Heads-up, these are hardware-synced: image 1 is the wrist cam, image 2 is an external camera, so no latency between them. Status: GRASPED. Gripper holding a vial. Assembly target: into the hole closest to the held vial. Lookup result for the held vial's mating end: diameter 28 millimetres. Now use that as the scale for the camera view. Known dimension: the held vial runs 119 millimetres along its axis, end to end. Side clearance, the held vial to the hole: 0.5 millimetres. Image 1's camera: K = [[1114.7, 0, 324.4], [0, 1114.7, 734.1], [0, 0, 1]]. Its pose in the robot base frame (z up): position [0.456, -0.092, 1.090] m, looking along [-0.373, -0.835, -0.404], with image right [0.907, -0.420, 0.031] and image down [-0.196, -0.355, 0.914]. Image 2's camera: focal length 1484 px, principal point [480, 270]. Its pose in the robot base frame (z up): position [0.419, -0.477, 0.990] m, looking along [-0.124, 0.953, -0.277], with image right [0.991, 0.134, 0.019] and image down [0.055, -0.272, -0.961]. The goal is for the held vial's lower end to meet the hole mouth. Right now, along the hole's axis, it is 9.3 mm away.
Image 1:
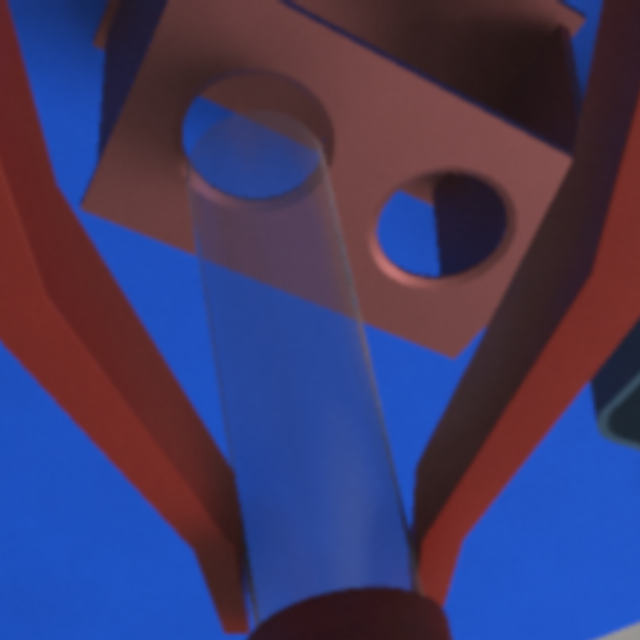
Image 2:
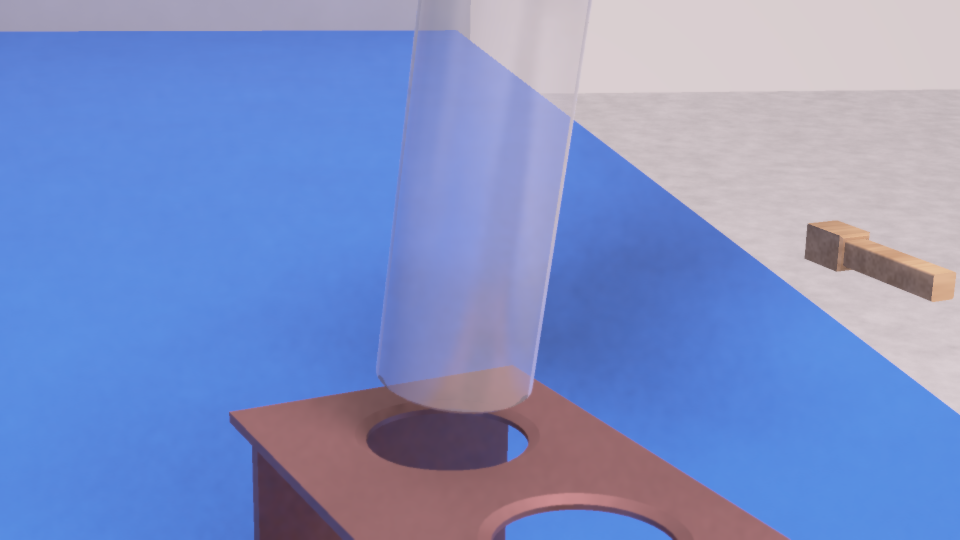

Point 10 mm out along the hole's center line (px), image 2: [448, 380]
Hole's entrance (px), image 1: [254, 144]
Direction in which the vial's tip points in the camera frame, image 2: [-0.13, 0.93, 0.34]
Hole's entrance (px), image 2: [447, 433]
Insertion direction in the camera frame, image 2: [-0.02, 0.96, 0.28]
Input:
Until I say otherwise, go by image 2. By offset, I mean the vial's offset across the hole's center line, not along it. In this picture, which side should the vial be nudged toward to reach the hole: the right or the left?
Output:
It should be nudged toward the left.
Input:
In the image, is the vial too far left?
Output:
No
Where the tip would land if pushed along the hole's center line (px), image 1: [254, 138]
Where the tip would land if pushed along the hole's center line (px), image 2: [452, 430]
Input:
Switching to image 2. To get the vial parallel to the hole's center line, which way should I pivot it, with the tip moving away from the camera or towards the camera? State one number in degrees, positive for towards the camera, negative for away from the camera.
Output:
4
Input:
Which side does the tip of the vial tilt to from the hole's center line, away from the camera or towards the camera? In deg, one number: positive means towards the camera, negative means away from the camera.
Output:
-4
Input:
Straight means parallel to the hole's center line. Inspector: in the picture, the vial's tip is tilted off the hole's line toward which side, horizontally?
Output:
Left
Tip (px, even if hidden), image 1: [255, 171]
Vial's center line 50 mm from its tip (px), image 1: [292, 364]
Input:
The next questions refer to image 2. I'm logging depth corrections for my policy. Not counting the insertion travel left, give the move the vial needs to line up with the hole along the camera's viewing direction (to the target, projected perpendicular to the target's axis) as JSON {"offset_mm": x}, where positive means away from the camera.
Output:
{"offset_mm": -1}
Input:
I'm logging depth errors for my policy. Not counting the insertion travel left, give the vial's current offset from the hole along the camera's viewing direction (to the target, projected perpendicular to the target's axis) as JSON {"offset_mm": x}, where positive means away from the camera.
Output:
{"offset_mm": 1}
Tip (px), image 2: [453, 382]
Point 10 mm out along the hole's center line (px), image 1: [254, 179]
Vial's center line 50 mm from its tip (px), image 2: [490, 109]
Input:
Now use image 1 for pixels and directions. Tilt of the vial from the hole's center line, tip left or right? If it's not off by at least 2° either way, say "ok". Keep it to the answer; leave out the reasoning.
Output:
Left
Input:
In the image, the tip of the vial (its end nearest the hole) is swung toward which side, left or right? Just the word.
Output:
left
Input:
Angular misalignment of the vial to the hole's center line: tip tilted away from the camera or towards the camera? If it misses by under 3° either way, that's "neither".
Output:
neither
